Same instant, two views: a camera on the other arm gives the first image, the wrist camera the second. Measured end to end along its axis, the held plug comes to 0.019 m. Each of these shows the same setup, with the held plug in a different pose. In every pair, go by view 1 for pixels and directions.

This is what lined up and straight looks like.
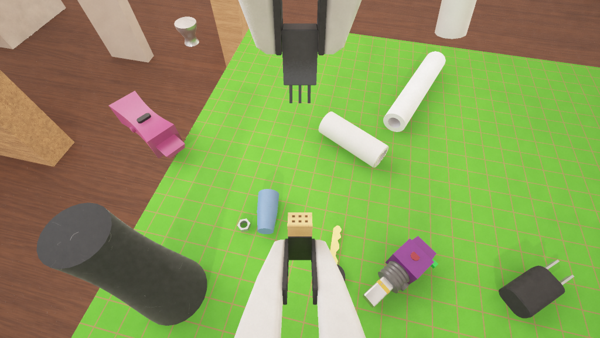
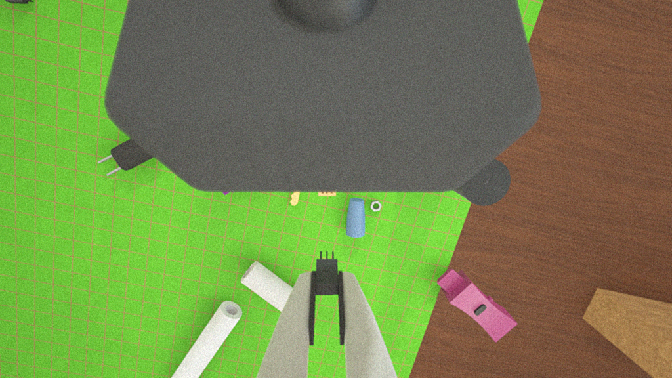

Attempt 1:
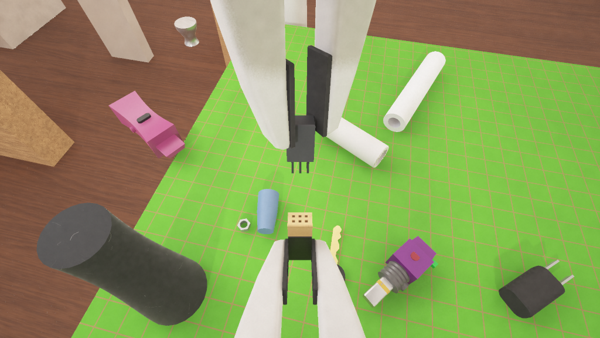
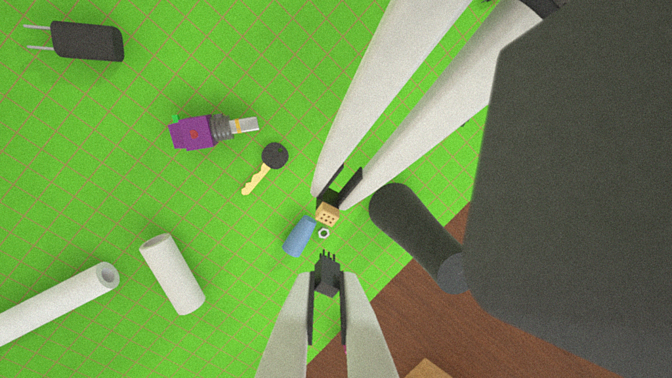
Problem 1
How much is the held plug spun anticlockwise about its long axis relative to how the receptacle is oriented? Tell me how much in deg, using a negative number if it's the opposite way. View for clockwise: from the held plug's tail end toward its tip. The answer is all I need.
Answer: 0.0
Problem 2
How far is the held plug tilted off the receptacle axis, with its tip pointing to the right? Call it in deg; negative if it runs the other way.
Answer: -0.3
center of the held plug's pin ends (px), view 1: (300, 170)
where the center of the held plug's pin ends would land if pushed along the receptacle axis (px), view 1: (300, 218)
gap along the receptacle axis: 24.9 mm

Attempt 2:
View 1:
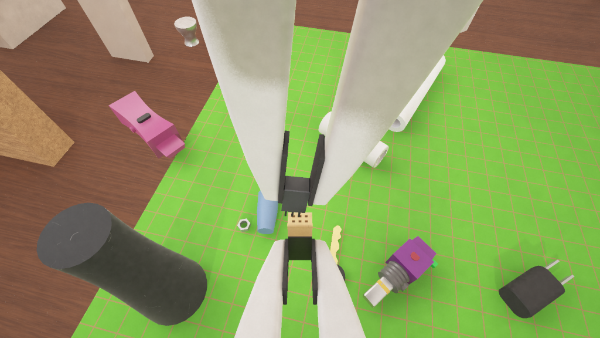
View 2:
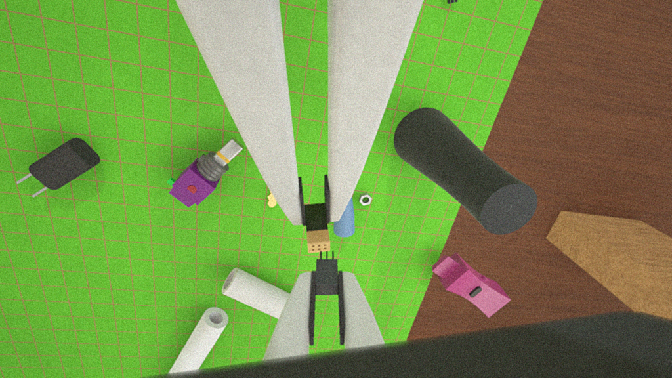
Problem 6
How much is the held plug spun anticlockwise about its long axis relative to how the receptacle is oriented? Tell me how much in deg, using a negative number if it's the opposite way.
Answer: -1.5
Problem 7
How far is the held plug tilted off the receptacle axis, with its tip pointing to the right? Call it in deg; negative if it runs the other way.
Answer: -5.9
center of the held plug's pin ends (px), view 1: (292, 213)
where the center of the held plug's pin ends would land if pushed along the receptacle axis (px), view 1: (292, 220)
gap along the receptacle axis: 4.5 mm

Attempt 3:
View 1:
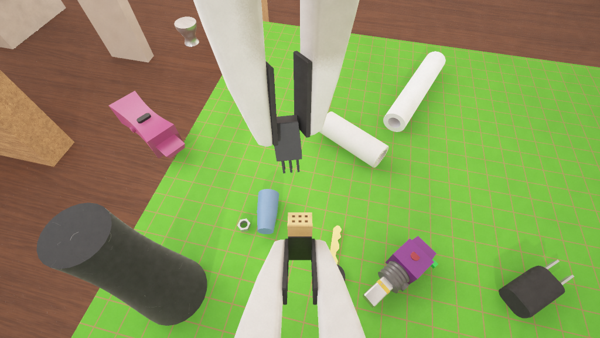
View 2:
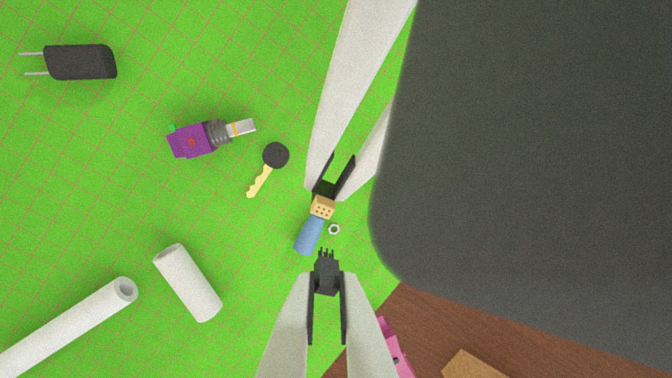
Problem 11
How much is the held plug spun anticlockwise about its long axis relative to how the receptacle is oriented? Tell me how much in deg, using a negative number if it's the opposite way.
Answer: 1.6
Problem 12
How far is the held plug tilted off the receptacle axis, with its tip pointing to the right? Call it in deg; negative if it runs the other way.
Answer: 5.3
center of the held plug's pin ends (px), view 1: (291, 170)
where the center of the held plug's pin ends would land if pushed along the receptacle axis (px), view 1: (292, 212)
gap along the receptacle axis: 22.2 mm

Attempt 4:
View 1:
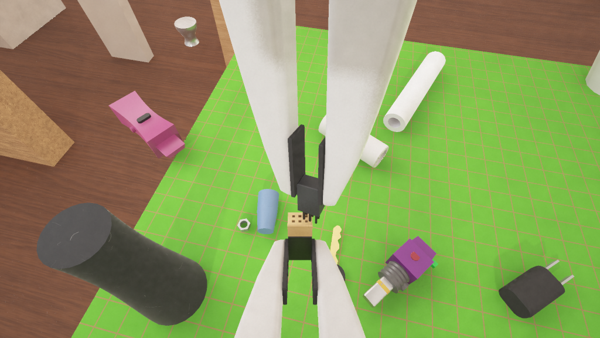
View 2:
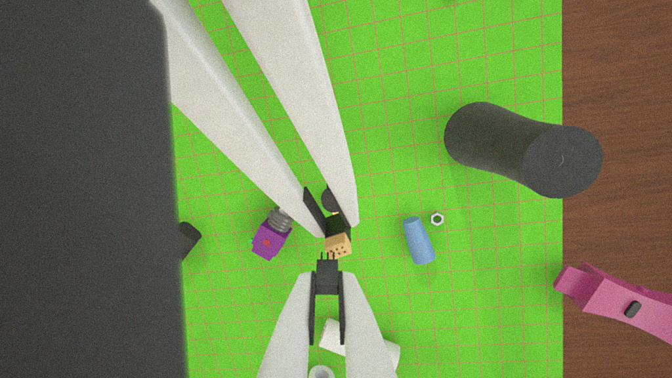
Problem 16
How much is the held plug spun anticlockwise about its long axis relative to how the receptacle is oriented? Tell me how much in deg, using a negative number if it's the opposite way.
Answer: -24.5
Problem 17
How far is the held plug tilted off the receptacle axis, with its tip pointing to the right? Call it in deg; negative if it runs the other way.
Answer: 1.1
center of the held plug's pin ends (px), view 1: (311, 218)
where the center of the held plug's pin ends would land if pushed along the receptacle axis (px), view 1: (311, 219)
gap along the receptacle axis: 0.5 mm

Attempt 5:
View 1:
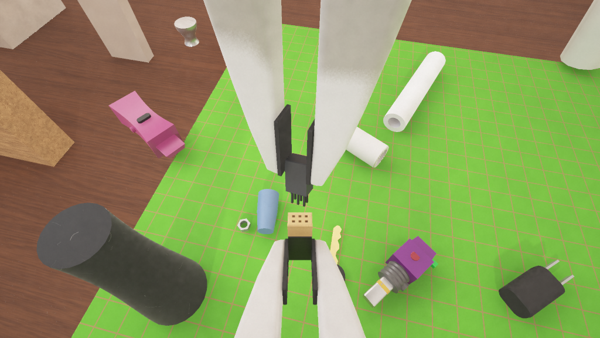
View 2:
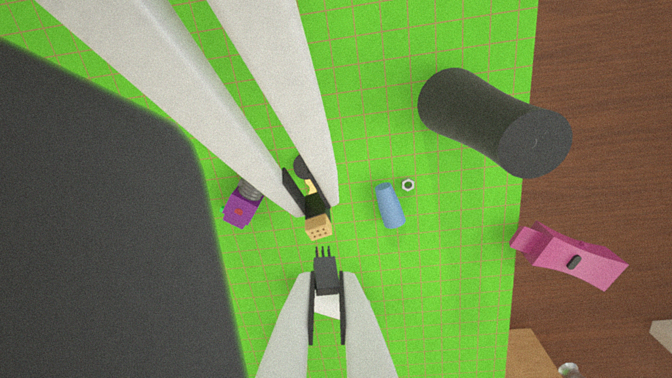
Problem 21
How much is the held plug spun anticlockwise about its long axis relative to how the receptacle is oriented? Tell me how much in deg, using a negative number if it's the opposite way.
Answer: -25.7
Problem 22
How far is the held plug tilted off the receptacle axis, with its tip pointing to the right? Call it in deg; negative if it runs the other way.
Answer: 0.5
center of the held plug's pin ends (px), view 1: (299, 202)
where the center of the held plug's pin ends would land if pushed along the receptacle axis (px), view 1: (299, 213)
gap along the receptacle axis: 6.3 mm
